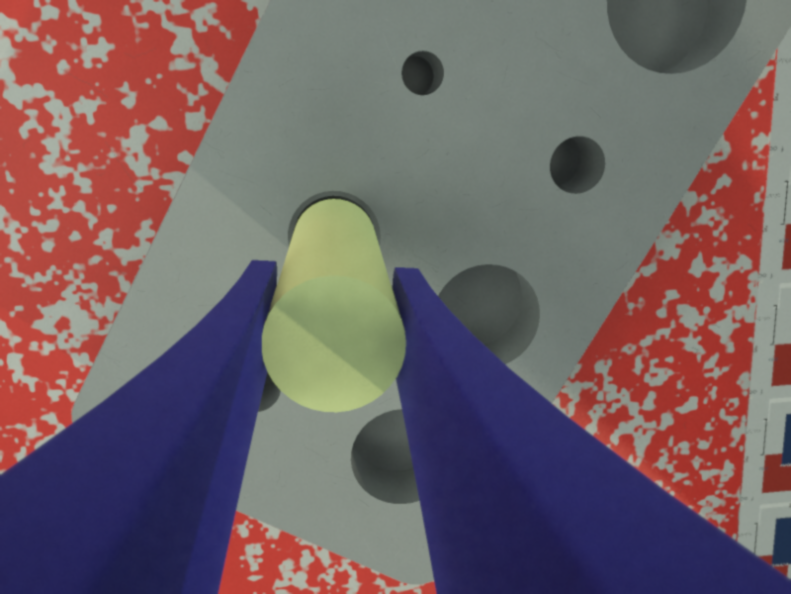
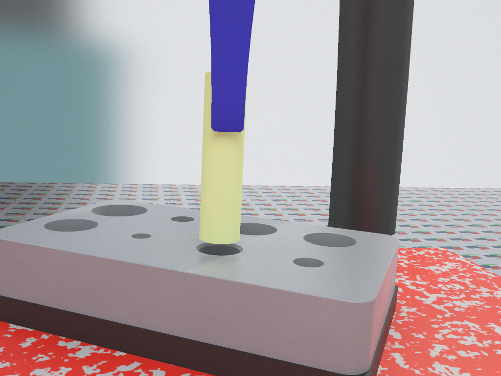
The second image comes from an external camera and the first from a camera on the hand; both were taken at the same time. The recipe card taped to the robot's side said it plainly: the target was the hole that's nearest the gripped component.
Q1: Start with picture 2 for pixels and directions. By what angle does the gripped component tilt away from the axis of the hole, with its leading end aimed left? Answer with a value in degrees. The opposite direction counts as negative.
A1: 0
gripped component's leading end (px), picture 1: (334, 239)
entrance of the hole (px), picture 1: (334, 237)
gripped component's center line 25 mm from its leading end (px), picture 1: (334, 258)
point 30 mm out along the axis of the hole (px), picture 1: (334, 258)
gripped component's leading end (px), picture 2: (219, 238)
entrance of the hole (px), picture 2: (219, 248)
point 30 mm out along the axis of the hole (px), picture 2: (221, 196)
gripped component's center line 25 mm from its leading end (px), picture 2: (221, 195)
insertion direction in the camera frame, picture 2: [-0.04, 0.98, 0.17]
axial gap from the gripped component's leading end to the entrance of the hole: 5.8 mm
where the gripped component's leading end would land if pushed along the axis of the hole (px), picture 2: (219, 248)
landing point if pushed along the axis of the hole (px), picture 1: (334, 236)
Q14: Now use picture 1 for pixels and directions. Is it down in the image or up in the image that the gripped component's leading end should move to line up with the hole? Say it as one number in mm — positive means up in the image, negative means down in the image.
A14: -0.3
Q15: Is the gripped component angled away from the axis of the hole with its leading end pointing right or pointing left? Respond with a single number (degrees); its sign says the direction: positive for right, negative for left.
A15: 0
